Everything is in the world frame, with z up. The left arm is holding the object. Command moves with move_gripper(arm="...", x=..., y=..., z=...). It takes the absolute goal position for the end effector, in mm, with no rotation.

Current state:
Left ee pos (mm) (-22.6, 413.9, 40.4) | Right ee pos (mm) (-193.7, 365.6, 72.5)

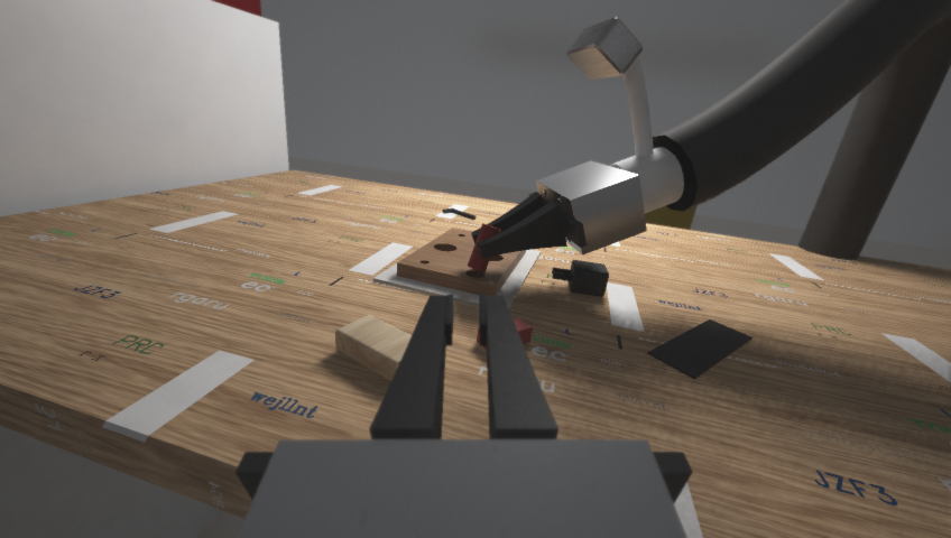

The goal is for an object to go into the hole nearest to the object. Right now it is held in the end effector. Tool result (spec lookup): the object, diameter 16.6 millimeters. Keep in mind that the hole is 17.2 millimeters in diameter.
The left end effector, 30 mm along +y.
move_gripper(arm="left", x=-22.6, y=443.9, z=40.4)
